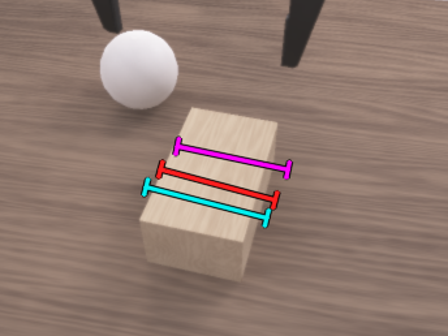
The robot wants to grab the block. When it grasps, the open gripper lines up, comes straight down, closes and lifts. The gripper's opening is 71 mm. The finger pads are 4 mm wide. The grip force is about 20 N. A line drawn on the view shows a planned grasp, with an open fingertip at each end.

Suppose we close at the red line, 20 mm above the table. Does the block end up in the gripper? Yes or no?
Yes
